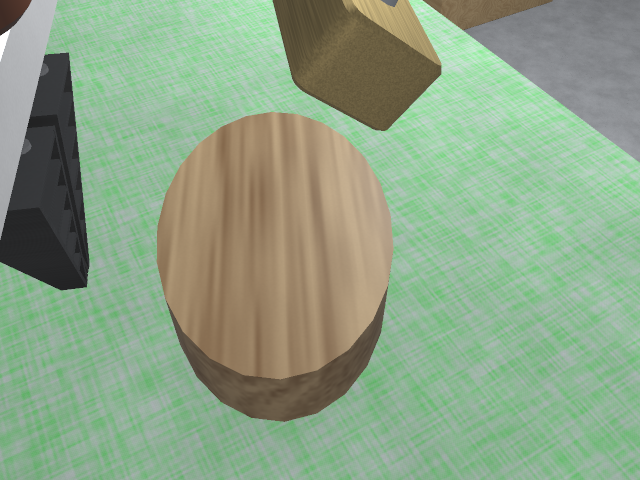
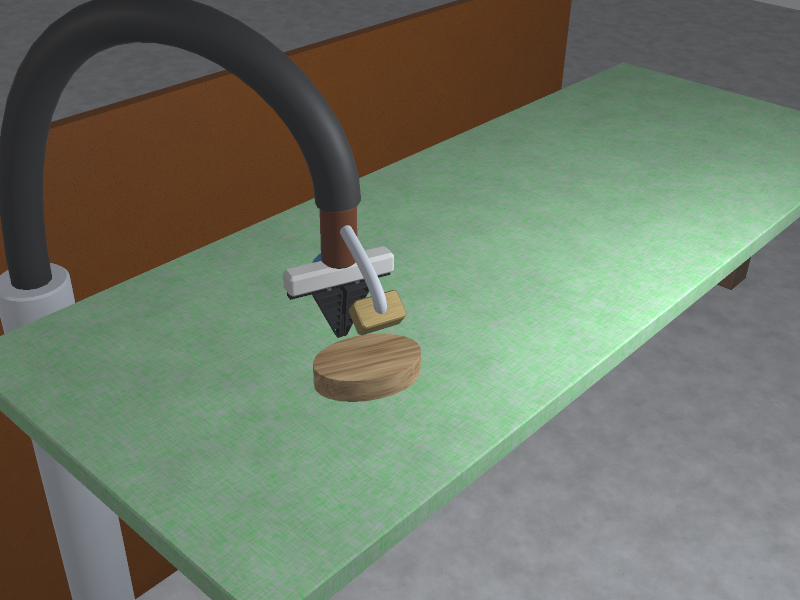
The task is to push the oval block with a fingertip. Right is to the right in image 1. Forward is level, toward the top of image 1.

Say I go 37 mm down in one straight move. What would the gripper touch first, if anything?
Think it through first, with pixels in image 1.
Path of the gripper's tip: (75, 275) to (103, 332)
Height above the table: 11 mm to -26 mm
After 12 mm, a finger hits the table at (73, 297).
Answer: The table
